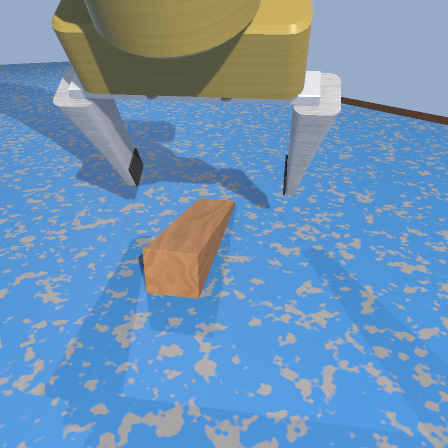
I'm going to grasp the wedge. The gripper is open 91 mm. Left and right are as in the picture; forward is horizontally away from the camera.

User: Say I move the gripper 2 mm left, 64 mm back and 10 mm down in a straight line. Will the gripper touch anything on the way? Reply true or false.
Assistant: false
